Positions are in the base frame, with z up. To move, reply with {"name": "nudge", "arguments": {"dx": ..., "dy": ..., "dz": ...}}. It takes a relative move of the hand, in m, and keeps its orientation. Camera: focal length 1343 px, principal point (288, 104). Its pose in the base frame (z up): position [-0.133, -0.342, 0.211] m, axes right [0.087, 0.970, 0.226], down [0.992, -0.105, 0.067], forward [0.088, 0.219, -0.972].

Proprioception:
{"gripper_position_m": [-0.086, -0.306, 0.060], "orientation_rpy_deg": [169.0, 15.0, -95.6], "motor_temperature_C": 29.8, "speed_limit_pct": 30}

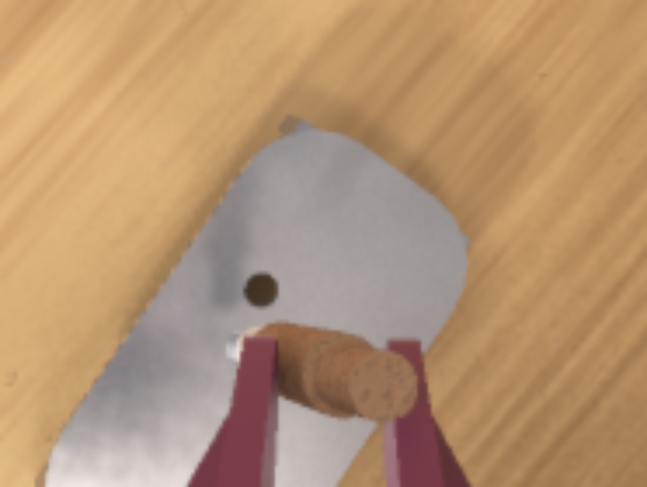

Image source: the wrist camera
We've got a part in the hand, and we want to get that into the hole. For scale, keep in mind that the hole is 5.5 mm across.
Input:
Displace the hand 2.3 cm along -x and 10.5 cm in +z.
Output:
{"name": "nudge", "arguments": {"dx": -0.023, "dy": 0.000, "dz": 0.105}}
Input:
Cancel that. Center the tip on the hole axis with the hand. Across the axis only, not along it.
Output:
{"name": "nudge", "arguments": {"dx": -0.006, "dy": 0.006, "dz": 0.000}}
